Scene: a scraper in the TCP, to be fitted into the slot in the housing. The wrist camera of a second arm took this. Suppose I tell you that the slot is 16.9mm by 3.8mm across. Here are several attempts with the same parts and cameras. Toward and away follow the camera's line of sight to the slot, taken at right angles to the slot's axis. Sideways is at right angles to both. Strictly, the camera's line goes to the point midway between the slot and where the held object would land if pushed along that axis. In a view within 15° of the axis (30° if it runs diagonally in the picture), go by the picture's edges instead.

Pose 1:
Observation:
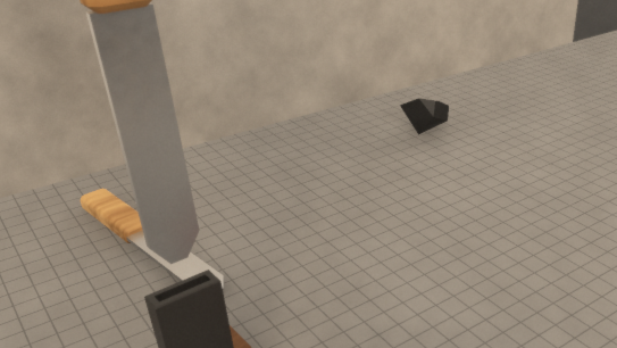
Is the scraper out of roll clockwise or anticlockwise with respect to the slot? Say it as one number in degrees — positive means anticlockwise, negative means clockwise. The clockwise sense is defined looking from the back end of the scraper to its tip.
0.0
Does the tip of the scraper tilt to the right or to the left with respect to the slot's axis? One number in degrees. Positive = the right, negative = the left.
0.0
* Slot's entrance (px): (182, 287)

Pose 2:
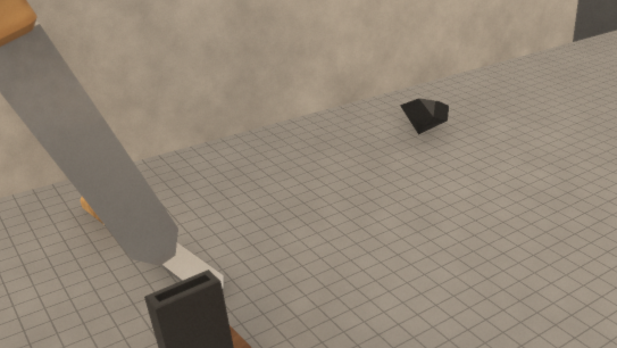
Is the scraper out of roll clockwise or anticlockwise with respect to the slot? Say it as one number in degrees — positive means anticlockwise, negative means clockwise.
-2.0
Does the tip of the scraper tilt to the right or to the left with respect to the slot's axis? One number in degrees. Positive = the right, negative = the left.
16.7
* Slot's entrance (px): (182, 287)

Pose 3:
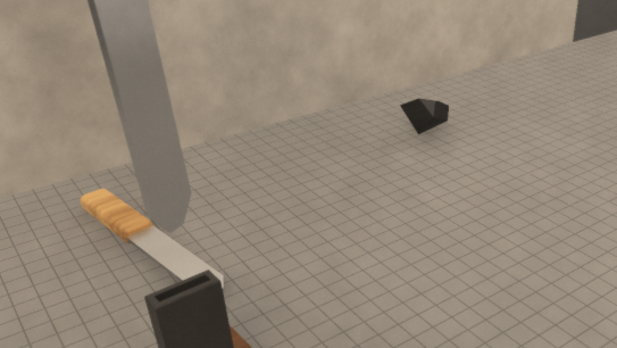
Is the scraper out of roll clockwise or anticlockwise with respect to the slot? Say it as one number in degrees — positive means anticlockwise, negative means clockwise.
22.9
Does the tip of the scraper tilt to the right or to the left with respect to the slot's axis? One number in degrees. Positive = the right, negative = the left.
1.0
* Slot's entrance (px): (182, 287)

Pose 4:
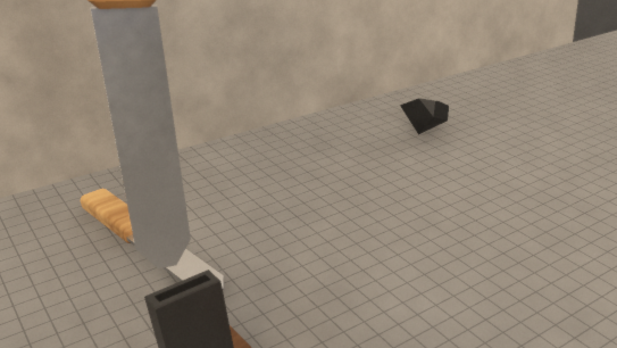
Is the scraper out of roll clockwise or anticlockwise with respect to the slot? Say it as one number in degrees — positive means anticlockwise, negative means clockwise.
-14.9
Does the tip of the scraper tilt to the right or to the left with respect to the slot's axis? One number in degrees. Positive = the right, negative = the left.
-3.6
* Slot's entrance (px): (182, 287)

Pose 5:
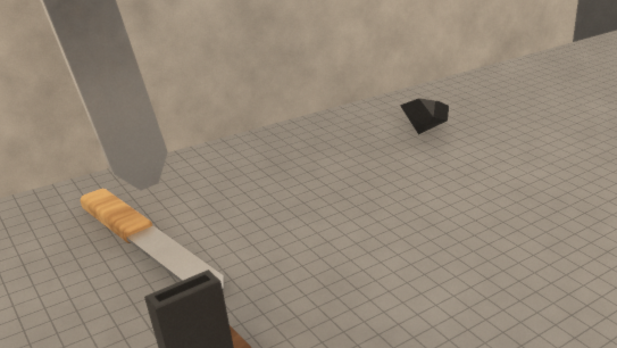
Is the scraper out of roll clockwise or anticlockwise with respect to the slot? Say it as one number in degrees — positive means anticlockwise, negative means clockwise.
0.2
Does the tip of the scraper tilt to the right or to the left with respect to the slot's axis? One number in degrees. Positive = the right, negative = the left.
5.7
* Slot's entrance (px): (182, 287)

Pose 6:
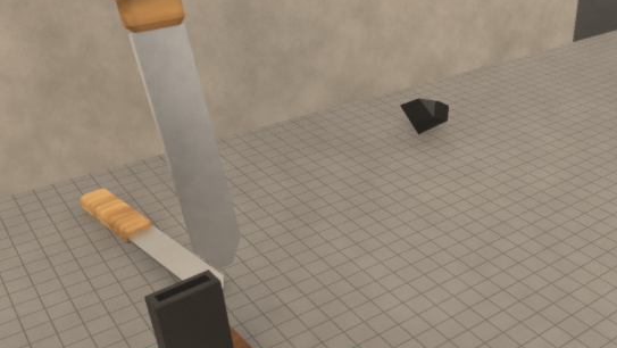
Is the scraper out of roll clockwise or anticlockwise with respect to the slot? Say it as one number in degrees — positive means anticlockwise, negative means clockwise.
0.0
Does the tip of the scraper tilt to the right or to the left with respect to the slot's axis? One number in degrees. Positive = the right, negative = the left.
4.2
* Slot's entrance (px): (182, 287)

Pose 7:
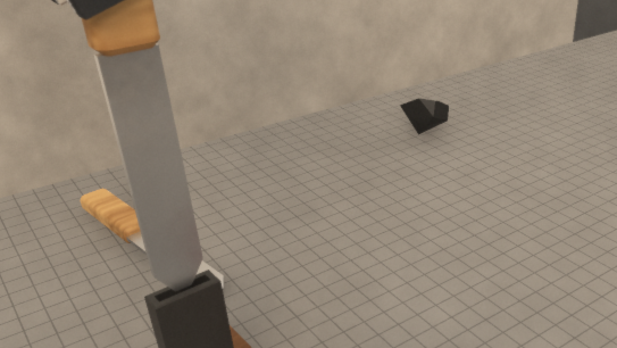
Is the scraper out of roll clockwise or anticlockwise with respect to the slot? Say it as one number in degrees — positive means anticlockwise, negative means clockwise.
0.0
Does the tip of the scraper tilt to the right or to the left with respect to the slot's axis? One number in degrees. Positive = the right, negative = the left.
0.0
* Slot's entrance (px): (182, 287)

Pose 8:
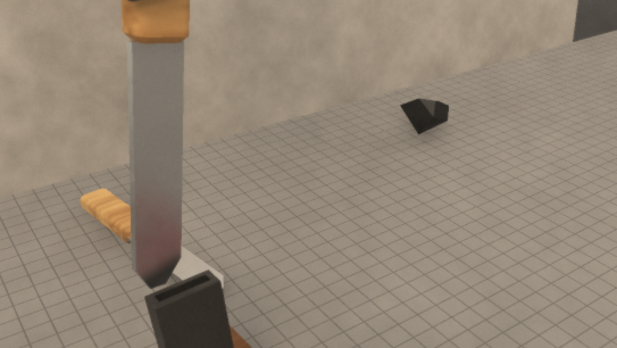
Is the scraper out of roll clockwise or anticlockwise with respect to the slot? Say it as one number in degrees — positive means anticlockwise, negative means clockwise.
10.9
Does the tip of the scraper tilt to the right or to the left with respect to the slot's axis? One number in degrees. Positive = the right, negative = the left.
-11.5
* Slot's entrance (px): (182, 287)
